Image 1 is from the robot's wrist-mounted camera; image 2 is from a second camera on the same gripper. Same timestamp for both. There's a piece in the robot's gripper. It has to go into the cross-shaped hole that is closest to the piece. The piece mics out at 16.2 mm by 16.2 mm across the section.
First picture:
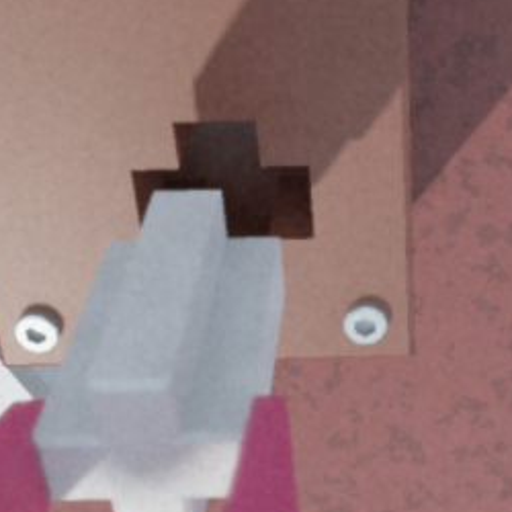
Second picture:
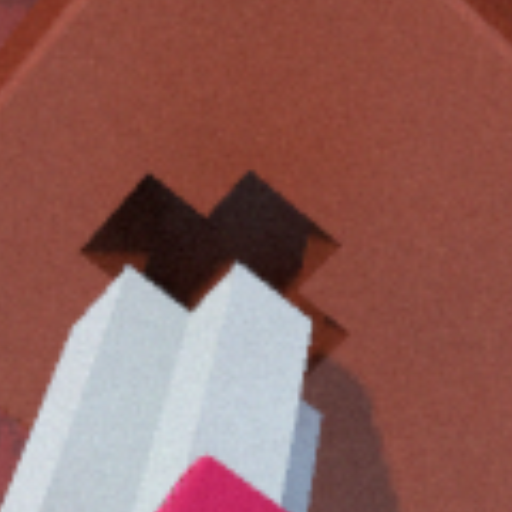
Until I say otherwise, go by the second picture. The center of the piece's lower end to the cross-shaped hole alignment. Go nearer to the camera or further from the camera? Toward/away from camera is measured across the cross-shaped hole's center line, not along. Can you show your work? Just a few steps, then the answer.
The second picture: leading end at (200,368), cross-shaped hole at (215,293)
The first picture: leading end at (199,264), cross-shaped hole at (224,205)
Let g be the gap along the axis, d the offset away from the second picture's camera, and s the offset to the right in the second picture
s ≈ 0.3 mm
In the second picture it looks 5.1 mm out along the axis: 0.48 g + 0.88 d = 5.1
In the first picture it looks 6.2 mm out along the axis: 0.46 g - 0.61 d - 0.65 s = 6.2
Solving: g = 12.5 mm, d = -1.0 mm
=> Further

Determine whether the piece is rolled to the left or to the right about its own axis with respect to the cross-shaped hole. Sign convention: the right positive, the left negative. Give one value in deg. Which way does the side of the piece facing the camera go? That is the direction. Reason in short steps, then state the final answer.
Across its leading end, its midline runs from (109,298) to (287,434)
Matched to the cross-shaped hole, that would run from (109,298) to (287,434)
So it's rolled about 0°
=> 0

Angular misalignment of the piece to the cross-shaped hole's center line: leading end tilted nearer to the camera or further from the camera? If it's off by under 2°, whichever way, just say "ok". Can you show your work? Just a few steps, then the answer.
Leading end at (200,368)
10 mm back along its center line: (179,446)
If it were straight, that would be at (179,447)
The difference has a component of 0.8 px nearer to the camera
At about 13.32 px/mm, that's 0.8 / 13.32 = 0.1 mm
Its tail end leans asin(0.1 / 10) = 1° that way, so its leading end points further from the camera
=> ok

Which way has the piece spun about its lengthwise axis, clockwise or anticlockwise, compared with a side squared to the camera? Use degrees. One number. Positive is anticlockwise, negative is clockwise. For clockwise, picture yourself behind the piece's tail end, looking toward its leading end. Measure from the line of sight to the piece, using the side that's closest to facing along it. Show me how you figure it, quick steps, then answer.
Across its leading end, its midline runs from (109,298) to (287,434)
Square to the camera, that would run from (89,336) to (308,398)
So it's rolled about 25° clockwise
=> -25

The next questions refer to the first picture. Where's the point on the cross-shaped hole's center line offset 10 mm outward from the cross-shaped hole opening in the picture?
(212,250)

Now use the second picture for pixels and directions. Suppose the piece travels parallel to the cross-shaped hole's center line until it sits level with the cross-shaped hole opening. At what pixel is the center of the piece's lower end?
(223,282)

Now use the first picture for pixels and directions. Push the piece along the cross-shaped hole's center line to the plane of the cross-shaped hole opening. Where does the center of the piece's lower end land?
(214,206)

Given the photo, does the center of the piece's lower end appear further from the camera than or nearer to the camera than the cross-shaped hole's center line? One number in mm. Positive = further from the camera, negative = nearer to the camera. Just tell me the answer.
0.5
